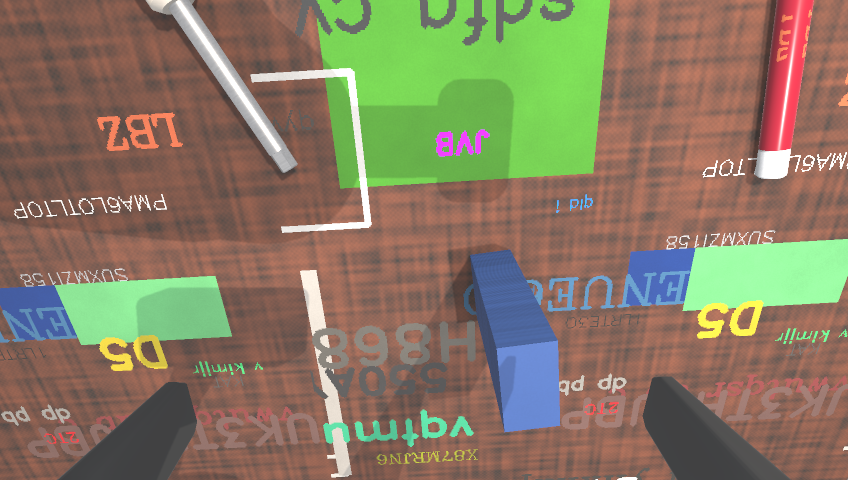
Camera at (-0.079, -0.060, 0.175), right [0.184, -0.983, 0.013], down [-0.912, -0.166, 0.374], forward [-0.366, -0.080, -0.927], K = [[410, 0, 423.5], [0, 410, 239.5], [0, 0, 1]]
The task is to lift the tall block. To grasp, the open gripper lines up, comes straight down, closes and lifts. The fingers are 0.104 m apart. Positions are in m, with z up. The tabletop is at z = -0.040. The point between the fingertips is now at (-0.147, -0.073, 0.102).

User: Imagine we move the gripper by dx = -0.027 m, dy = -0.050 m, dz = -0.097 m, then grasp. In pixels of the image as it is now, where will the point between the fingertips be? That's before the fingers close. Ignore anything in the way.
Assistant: (511, 309)

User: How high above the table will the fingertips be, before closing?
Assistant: 0.045 m

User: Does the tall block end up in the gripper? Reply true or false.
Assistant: true

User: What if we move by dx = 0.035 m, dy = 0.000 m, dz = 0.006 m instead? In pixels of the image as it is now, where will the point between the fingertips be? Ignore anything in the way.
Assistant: (455, 278)

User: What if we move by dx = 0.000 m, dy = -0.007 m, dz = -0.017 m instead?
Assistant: (444, 357)

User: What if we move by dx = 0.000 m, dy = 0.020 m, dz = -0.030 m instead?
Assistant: (353, 315)

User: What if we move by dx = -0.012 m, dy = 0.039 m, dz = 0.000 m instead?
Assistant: (246, 418)

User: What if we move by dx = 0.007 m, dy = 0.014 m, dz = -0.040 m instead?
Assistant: (380, 281)

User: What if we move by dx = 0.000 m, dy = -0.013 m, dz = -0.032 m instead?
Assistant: (462, 328)
